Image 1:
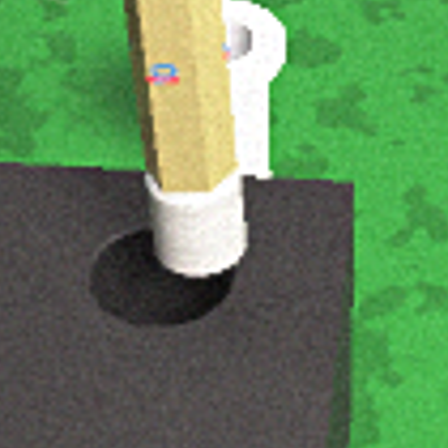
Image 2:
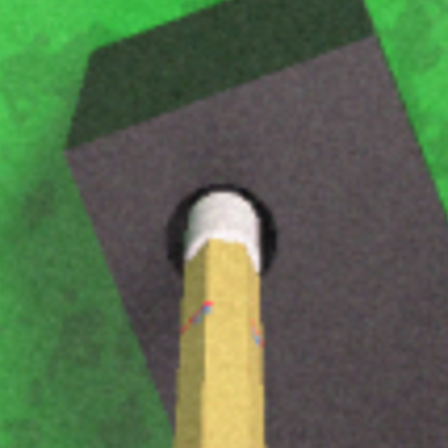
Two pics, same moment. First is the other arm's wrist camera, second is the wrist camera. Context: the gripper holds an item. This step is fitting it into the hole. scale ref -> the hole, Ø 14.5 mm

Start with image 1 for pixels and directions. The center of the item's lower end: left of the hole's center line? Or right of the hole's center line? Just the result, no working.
Right
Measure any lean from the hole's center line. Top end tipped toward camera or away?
away
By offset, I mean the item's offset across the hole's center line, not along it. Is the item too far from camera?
No
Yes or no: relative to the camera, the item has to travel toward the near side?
No
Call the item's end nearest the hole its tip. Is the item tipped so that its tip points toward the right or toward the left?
Its tip points toward the right.
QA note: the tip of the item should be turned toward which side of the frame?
Left
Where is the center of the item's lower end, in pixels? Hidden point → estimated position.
(201, 251)
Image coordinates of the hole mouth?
(161, 273)
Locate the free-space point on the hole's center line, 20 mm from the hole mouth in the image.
(149, 122)
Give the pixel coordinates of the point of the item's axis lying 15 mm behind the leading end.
(187, 133)
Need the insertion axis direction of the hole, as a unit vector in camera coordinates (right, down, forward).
[0.07, 0.74, 0.67]
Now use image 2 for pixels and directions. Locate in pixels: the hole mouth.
(221, 240)
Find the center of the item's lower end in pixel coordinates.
(222, 222)
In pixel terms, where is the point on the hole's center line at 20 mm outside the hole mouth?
(221, 324)
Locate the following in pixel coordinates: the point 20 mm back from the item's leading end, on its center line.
(221, 316)
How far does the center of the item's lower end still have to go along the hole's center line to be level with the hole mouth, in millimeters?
5.3 mm
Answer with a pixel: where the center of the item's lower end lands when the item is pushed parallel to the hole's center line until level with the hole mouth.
(222, 203)
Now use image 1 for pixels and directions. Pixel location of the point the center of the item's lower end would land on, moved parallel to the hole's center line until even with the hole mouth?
(203, 289)
